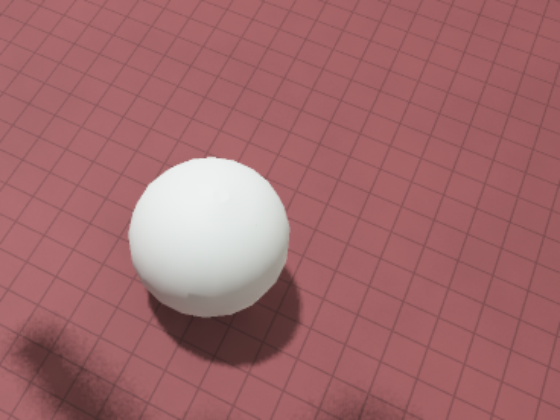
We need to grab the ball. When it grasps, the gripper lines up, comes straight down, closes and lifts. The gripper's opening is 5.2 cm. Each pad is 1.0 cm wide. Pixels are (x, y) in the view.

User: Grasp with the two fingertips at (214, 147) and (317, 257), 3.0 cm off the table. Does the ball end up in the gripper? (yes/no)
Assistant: no
